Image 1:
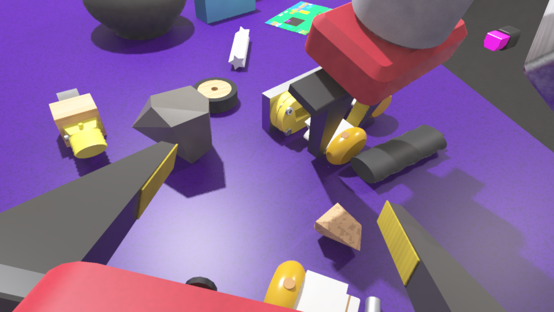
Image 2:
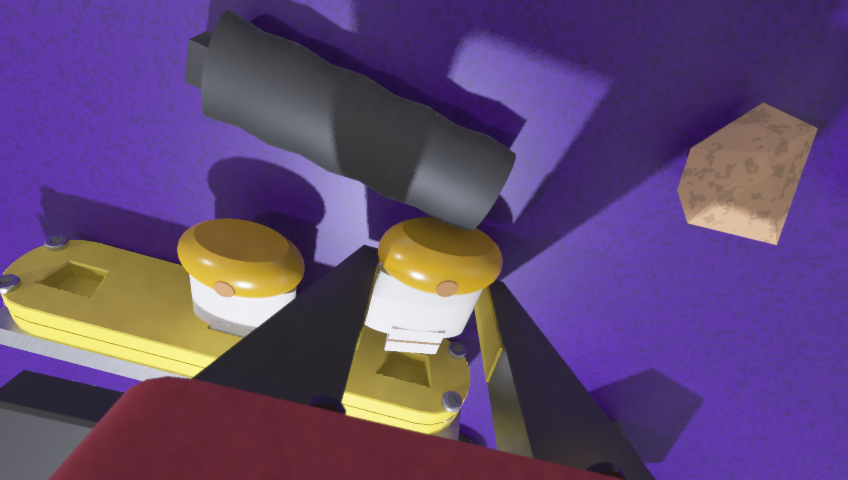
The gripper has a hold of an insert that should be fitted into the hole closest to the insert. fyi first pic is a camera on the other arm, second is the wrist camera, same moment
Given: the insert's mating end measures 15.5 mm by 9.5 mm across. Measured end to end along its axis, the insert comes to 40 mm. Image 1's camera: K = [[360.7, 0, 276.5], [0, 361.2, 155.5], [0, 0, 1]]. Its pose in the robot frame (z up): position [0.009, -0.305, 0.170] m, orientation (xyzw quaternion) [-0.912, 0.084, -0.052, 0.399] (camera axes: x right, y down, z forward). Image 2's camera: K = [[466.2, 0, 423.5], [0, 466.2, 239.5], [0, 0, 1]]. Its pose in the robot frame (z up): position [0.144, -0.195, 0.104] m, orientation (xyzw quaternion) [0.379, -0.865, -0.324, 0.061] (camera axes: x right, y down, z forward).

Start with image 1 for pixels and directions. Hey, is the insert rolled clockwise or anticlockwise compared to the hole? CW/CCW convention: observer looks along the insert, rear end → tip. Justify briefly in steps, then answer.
Across its tip, its midline runs from [305, 125] to [320, 114]
Matched to the hole, that would run from [305, 123] to [319, 116]
So it's rolled about 16° anticlockwise
Final answer: Anticlockwise
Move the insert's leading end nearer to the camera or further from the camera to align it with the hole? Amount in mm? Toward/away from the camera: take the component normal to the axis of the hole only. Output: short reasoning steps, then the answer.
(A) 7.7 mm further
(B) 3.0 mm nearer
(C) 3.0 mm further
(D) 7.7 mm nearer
Image 1: tip at [312, 119], hole at [302, 112]
Image 2: tip at [408, 339], hole at [406, 365]
Let g be the gap along the axis, d the offset away from image 1's camera, and s the offset downward in image 1
s ≈ 0.5 mm
In image 1 it looks 9.0 mm out along the axis: 0.84 g + 0.54 d = 9.0
In image 2 it looks -2.1 mm across the axis (right is positive): -0.8 d + 0.6 s = -2.1
Solving: g = 8.8 mm, d = 3.0 mm
Final answer: B
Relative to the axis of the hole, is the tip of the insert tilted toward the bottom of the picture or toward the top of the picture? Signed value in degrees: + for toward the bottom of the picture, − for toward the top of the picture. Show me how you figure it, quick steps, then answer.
Tip at [312, 119]
30 mm back along its center line: [343, 143]
If it were straight, that would be at [345, 140]
The difference has a component of 3.6 px toward the bottom of the picture
At about 1.49 px/mm, that's 3.6 / 1.49 = 2.4 mm
Its rear end leans asin(2.4 / 30) = 5° that way, so its tip points toward the top of the picture
Final answer: -5
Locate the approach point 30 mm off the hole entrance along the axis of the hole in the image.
[334, 132]
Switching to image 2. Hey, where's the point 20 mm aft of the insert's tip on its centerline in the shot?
[427, 292]
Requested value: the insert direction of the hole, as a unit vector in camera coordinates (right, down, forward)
[-0.23, 0.75, 0.62]
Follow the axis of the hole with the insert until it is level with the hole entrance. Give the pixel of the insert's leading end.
[402, 357]
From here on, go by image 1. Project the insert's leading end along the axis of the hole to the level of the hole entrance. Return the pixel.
[304, 114]
